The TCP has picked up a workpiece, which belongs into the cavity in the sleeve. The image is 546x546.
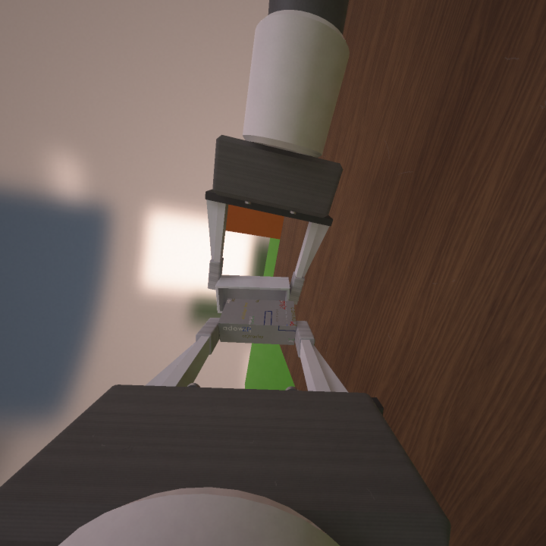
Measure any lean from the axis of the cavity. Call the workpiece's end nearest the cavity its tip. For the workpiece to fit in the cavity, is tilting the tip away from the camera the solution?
Yes
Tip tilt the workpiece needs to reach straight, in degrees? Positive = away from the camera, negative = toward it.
+3°
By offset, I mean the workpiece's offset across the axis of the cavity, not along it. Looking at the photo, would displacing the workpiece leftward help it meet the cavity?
Yes
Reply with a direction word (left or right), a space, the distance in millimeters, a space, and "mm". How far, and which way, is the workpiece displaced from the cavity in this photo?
right 7.6 mm
